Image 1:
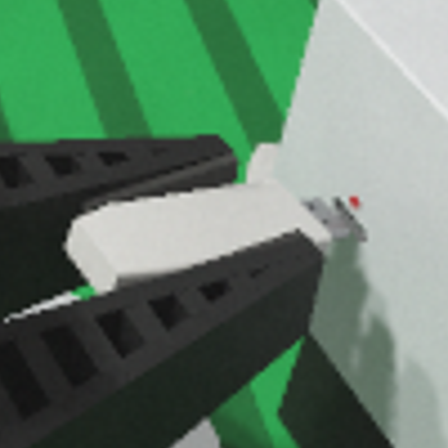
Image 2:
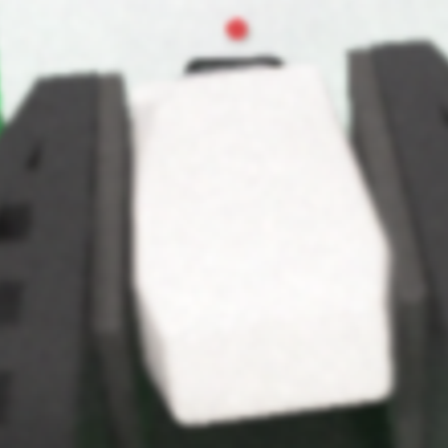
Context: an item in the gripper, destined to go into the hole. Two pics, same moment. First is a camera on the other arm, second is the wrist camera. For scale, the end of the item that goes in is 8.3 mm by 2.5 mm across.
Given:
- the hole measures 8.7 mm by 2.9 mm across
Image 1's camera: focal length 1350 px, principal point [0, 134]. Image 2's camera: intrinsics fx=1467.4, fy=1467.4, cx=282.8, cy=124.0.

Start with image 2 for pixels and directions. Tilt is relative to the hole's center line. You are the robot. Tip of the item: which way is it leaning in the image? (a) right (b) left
b
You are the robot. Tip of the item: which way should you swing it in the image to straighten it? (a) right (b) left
a
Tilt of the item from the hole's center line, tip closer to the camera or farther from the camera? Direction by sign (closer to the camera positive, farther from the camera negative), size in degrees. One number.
-14
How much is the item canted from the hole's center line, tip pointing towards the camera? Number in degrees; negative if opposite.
-14
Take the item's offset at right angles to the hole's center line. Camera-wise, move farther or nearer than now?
Farther
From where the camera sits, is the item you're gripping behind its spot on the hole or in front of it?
In front
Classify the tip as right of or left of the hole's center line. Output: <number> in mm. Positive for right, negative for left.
-1.1
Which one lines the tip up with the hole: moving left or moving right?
right
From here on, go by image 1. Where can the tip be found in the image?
[332, 217]
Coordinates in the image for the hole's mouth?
[349, 220]
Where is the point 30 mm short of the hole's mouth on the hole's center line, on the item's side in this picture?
[176, 281]
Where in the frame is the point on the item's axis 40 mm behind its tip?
[113, 257]
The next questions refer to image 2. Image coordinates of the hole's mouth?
[235, 71]
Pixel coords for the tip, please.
[223, 83]
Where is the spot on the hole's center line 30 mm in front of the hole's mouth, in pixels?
[261, 325]
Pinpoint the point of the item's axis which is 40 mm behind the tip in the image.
[272, 330]
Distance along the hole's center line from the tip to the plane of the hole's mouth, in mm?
2.6 mm
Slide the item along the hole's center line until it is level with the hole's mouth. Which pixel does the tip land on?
[222, 65]
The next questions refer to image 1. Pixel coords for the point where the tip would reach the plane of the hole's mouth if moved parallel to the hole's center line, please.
[346, 212]
